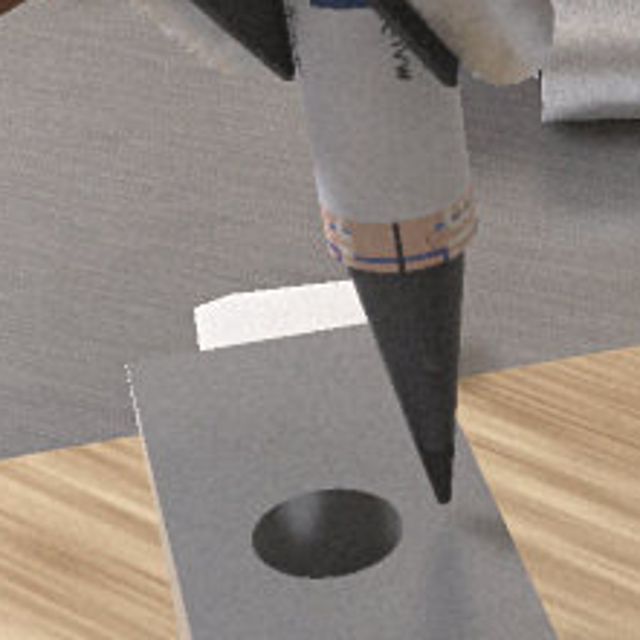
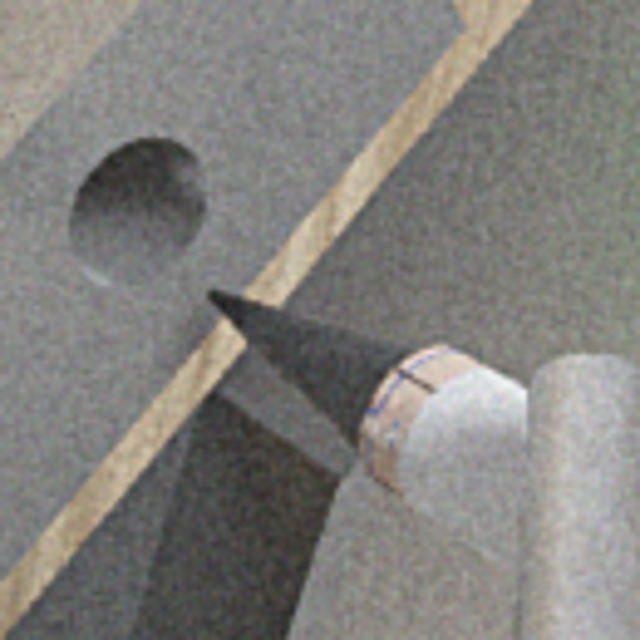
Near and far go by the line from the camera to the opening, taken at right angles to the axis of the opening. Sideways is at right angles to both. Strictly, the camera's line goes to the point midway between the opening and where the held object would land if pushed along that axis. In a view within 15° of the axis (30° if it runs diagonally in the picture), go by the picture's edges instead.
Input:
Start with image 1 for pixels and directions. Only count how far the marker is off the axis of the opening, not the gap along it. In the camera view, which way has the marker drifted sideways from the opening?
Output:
To the right
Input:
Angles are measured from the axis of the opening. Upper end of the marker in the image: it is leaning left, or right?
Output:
left
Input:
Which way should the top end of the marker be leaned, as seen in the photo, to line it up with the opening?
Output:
Right
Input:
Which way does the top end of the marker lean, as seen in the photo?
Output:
Left
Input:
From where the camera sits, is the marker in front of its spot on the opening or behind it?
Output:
behind
